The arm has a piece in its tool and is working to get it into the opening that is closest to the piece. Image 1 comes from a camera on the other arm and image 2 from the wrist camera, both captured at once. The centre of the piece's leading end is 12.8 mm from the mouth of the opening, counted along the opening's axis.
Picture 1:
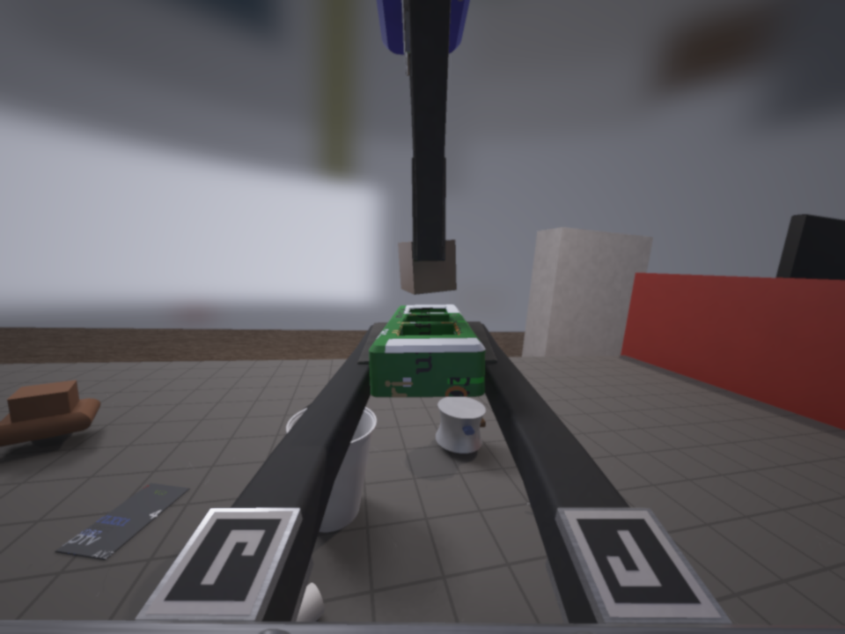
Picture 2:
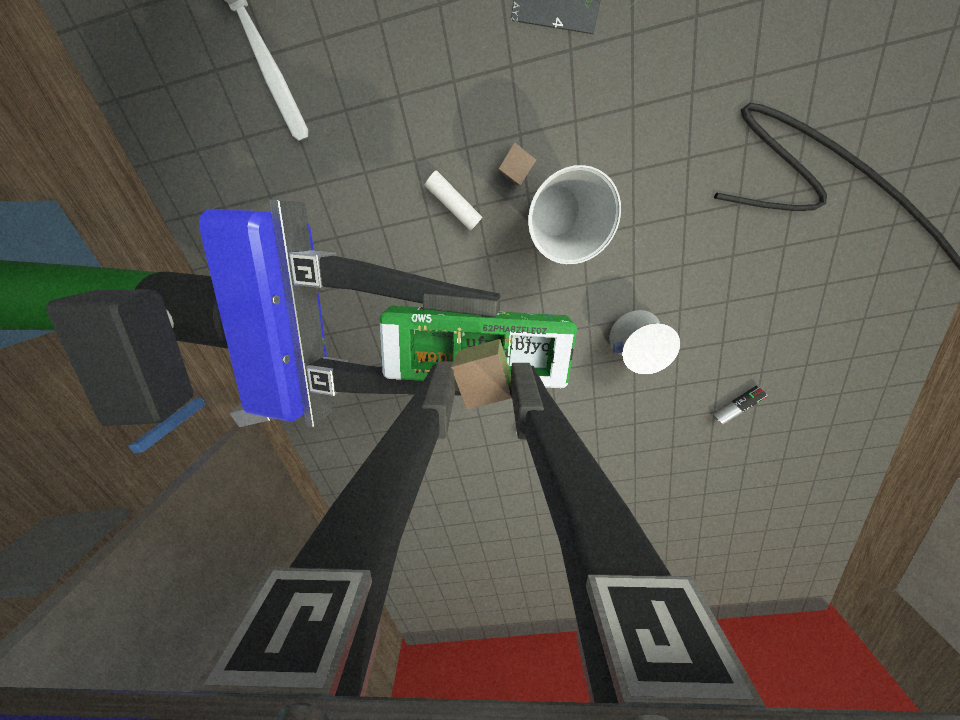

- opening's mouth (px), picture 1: [428, 317]
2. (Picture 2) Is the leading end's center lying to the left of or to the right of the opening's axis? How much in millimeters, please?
2 mm right
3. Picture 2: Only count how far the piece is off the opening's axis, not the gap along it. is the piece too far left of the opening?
no
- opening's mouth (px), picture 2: [481, 354]
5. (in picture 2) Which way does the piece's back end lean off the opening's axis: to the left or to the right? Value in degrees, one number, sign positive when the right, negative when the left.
-4
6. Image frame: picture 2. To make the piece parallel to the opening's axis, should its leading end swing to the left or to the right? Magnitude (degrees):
4 degrees left
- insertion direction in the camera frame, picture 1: [0.02, 0.99, 0.17]
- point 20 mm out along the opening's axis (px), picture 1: [427, 273]
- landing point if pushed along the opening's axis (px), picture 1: [428, 316]
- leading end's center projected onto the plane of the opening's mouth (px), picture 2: [485, 354]
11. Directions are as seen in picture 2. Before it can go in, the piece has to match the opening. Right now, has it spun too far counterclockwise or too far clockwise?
counterclockwise
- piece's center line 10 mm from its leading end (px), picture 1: [426, 267]
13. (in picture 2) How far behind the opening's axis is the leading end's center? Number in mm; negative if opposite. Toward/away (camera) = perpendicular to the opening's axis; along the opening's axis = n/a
0
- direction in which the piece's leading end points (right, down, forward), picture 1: [0.05, 0.97, 0.24]
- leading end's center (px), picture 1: [427, 289]
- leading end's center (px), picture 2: [485, 364]
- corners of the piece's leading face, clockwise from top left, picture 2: [458, 350], [499, 338], [512, 377], [472, 388]
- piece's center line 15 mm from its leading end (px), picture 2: [483, 376]
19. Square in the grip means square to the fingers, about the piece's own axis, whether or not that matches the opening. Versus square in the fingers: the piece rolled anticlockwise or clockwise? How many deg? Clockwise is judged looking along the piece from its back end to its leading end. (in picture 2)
18 degrees anticlockwise
